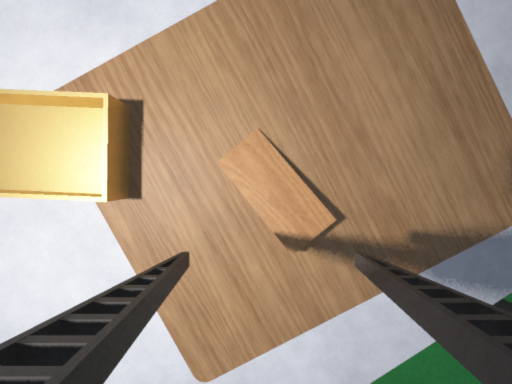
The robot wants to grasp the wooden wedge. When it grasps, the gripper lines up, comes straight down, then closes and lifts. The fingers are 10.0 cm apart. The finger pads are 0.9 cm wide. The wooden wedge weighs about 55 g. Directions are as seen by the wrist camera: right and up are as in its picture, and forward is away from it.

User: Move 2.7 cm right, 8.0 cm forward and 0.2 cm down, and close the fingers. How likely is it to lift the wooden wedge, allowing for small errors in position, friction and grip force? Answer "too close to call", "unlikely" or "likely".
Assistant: unlikely

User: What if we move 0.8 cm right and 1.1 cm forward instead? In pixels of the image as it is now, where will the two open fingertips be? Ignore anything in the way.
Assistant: (206, 254) and (360, 254)

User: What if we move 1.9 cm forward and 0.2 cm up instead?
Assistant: (196, 249) and (343, 249)
